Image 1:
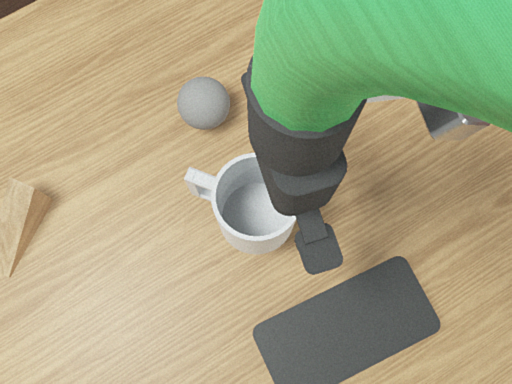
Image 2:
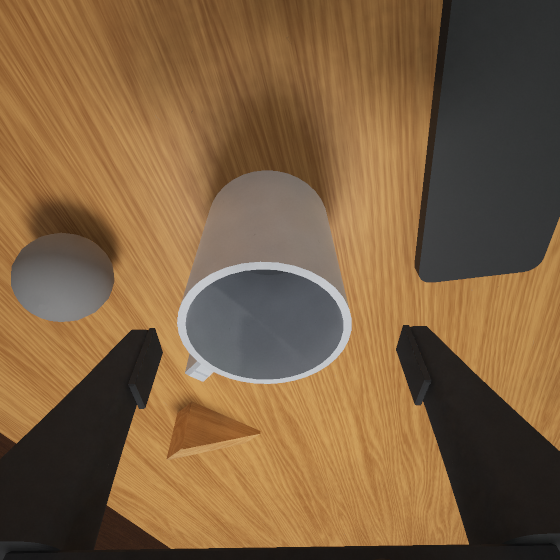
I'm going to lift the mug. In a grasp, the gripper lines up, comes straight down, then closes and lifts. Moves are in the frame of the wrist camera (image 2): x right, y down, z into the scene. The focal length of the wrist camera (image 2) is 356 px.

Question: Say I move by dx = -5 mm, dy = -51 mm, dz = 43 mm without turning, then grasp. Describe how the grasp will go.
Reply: It slips out as the fingers close.

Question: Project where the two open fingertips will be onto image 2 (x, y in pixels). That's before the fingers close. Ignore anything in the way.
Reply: (179, 214) and (357, 212)

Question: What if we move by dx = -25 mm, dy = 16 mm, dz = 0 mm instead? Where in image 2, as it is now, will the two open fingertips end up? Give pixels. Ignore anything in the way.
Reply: (88, 385) and (327, 382)

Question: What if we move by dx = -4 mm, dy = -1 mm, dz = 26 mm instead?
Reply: (169, 326) and (367, 324)

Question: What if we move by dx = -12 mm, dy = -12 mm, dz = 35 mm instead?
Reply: (158, 298) and (345, 296)

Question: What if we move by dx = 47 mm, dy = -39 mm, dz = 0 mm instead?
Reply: (295, 226) and (534, 223)

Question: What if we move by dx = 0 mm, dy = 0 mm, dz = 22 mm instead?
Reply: (177, 330) and (380, 328)

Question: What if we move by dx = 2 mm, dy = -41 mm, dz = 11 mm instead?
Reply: (175, 225) and (394, 222)

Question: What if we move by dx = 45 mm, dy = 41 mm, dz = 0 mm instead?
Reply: (288, 458) and (527, 455)

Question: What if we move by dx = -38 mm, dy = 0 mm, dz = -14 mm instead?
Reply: (21, 347) and (290, 343)
